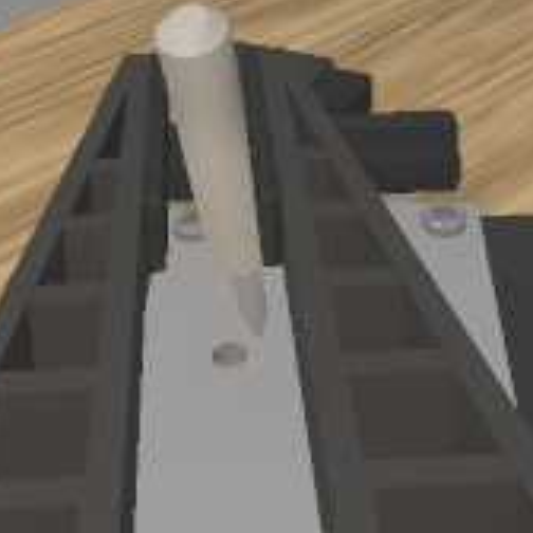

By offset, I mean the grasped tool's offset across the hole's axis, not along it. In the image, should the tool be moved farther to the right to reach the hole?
No

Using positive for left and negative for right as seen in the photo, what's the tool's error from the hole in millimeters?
-4.3 mm

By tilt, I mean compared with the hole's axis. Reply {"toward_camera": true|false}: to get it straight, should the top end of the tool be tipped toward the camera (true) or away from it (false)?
{"toward_camera": false}

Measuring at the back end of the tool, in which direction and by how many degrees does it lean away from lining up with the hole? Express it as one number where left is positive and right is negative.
+5°

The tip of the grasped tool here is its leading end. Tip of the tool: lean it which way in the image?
Left

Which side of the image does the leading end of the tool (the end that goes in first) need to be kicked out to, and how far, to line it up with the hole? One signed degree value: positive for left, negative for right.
5°
